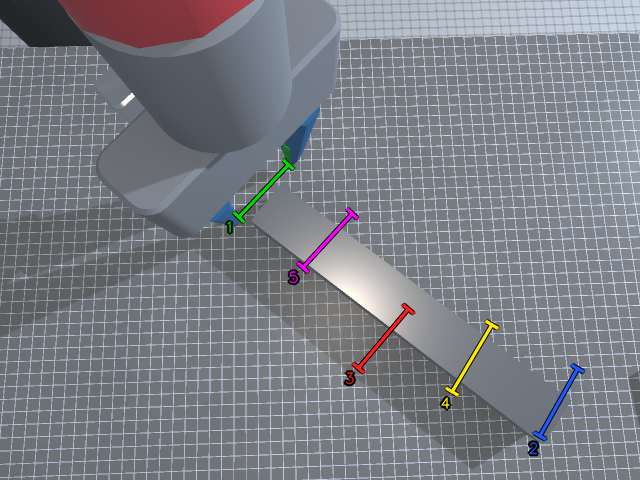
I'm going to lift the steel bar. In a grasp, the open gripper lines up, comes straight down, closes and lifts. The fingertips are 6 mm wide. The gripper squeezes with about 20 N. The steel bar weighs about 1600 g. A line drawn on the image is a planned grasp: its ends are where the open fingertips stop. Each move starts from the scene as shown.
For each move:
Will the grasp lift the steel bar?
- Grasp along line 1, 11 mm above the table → No
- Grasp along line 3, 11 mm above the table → No
